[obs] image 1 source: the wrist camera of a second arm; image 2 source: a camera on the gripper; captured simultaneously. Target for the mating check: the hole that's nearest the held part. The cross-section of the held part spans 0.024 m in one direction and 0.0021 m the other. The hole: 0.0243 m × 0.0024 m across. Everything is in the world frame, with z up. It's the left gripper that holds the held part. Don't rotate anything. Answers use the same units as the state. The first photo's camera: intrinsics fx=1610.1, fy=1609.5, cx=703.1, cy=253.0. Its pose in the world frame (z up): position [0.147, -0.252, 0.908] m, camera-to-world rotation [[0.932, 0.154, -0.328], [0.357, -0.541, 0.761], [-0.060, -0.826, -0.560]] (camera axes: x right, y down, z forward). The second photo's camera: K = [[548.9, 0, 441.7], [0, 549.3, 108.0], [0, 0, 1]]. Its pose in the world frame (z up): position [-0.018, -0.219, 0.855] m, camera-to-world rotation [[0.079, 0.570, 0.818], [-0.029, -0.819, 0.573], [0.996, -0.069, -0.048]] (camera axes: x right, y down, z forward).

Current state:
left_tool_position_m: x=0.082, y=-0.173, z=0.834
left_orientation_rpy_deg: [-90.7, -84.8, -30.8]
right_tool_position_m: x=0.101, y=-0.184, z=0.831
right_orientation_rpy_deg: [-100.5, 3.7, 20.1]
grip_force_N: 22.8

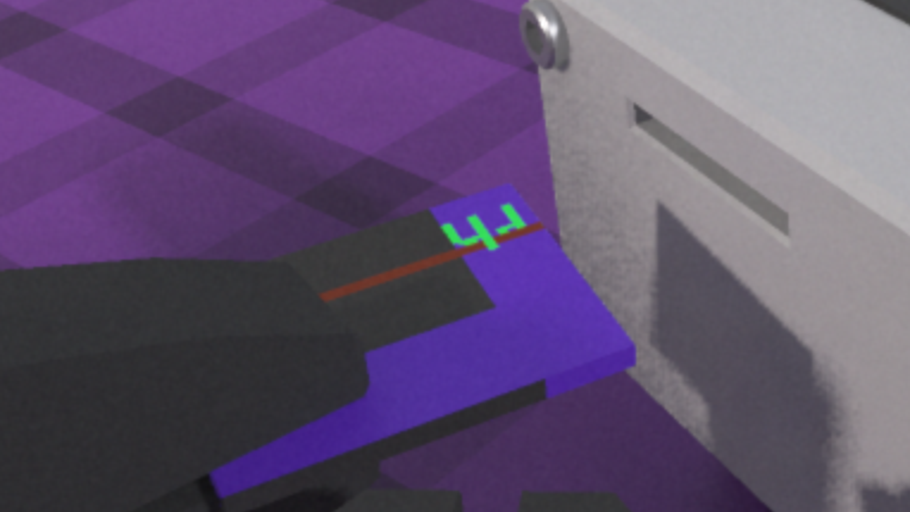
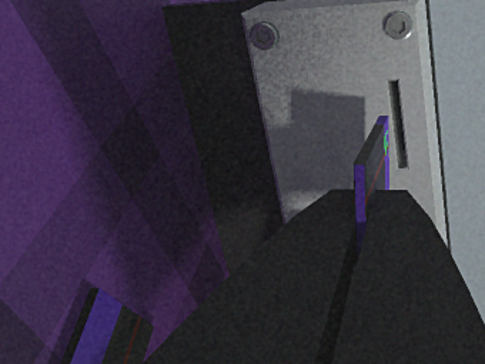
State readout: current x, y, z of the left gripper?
x=0.082, y=-0.173, z=0.834
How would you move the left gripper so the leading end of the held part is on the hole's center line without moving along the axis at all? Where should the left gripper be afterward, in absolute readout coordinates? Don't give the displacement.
x=0.079, y=-0.171, z=0.836
